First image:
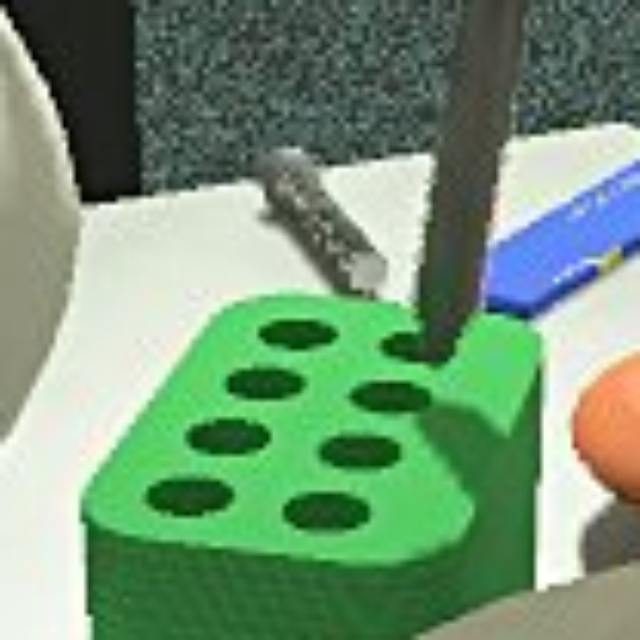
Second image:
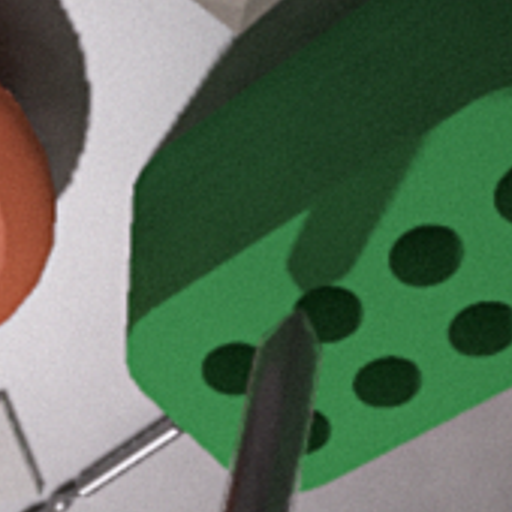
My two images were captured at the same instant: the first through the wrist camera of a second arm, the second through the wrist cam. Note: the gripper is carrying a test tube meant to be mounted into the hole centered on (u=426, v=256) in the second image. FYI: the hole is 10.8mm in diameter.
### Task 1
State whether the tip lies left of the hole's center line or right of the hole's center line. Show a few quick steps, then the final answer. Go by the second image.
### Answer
Tip at (298, 314), hole at (426, 256)
Gap along the axis ≈ 3.7 mm
Pushed straight in, it lands at (296, 298)
Its miss has a component of 134.3 px left
Scale that way ≈ 7.08 px/mm
Offset = 134.3 / 7.08 = 19.0 mm
=> Left
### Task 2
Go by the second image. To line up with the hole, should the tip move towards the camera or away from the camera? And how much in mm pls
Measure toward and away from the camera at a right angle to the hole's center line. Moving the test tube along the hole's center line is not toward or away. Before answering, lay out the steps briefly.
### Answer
The second image: tip at (298, 314), hole at (426, 256)
The first image: tip at (434, 369), hole at (360, 451)
Let g be the gap along the axis, d the offset away from the second image's camera, and s the offset to the right in the second image
s ≈ -19.0 mm
In the second image it looks 3.7 mm out along the axis: 0.61 g + 0.79 d + 0.06 s = 3.7
In the first image it looks 10.5 mm out along the axis: 0.9 g + 0.28 d - 0.33 s = 10.5
Solving: g = 3.7 mm, d = 3.3 mm
=> Towards, 3.3 mm
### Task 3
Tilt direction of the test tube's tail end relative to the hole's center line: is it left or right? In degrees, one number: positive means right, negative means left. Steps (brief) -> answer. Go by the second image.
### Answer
Tip at (298, 314)
30 mm back along its center line: (267, 459)
If it were straight, that would be at (311, 461)
The difference has a component of 43.0 px left
At about 7.76 px/mm, that's 43.0 / 7.76 = 5.5 mm
Its tail end leans asin(5.5 / 30) = 11° that way, so its tip points right
=> -11
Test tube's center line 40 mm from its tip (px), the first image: (485, 56)
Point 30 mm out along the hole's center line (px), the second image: (454, 399)
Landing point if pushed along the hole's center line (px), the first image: (434, 396)
